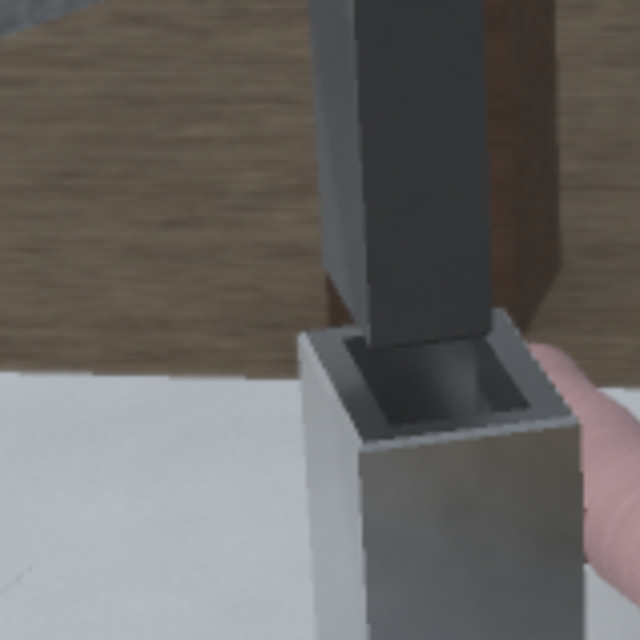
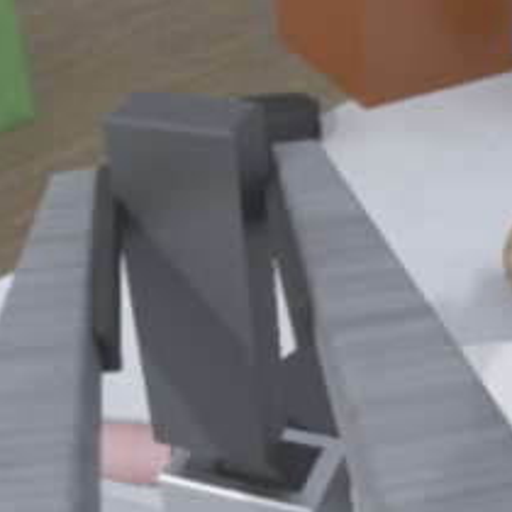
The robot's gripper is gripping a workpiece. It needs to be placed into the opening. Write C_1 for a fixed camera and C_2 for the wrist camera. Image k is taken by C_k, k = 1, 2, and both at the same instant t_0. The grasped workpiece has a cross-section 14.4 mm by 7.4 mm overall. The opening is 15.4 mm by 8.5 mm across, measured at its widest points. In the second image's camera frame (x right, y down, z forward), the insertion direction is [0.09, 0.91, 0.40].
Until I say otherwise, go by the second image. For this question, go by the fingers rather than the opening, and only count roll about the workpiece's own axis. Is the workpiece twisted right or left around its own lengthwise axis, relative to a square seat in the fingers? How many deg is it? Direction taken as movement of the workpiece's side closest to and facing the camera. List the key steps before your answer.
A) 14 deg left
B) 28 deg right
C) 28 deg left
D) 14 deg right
Across its tip, its midline runs from x=171, y=426 to x=272, y=449
Square in the fingers, that would run from x=165, y=443 to x=276, y=430
So it's rolled about 28° left
Answer: C
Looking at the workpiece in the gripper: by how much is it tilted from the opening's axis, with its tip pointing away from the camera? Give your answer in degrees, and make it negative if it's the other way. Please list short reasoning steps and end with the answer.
Tip at x=220, y=437
30 mm back along its center line: x=195, y=230
If it were straight, that would be at x=189, y=228
The difference has a component of 2.1 px toward the camera
At about 4.81 px/mm, that's 2.1 / 4.81 = 0.4 mm
Its back end leans asin(0.4 / 30) = 1° that way, so its tip points away from the camera
Answer: 1
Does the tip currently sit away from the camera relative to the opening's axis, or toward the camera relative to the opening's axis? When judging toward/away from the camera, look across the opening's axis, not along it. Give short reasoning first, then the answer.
The second image: tip at x=220, y=437, opening at x=253, y=458
The first image: tip at x=406, y=304, opening at x=433, y=372
Let g be the gap along the axis, d the offset away from the second image's camera, and s the offset to the right in the second image
s ≈ -3.6 mm
In the second image it looks 3.0 mm out along the axis: 0.73 g + 0.69 d + 0.01 s = 3.0
In the first image it looks -1.5 mm across the axis (right is positive): 0.77 d + 0.64 s = -1.5
Solving: g = 3.2 mm, d = 1.0 mm
Answer: away
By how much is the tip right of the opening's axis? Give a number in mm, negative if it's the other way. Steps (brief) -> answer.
Tip at x=220, y=437, opening at x=253, y=458
Gap along the axis ≈ 3.2 mm
Pushed straight in, it lands at x=223, y=456
Its miss has a component of 29.2 px left
Scale that way ≈ 8.17 px/mm
Offset = 29.2 / 8.17 = 3.6 mm
Answer: -3.6
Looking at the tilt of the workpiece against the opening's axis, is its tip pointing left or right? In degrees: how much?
left, 1 deg
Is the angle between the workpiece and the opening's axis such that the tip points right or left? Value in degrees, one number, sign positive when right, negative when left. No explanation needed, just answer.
-1
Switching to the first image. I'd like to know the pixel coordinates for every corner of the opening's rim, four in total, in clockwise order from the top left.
x=341, y=338, x=474, y=321, x=531, y=408, x=389, y=426
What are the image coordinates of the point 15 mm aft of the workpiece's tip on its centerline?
x=395, y=63
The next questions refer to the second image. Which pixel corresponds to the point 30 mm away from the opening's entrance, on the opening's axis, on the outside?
x=226, y=254
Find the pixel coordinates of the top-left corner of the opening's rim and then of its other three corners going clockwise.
x=210, y=424, x=324, y=447, x=300, y=494, x=182, y=467
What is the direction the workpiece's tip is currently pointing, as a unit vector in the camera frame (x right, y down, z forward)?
[0.07, 0.91, 0.41]
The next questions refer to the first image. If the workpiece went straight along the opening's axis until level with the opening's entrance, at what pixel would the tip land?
x=408, y=353
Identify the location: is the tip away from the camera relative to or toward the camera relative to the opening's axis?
away
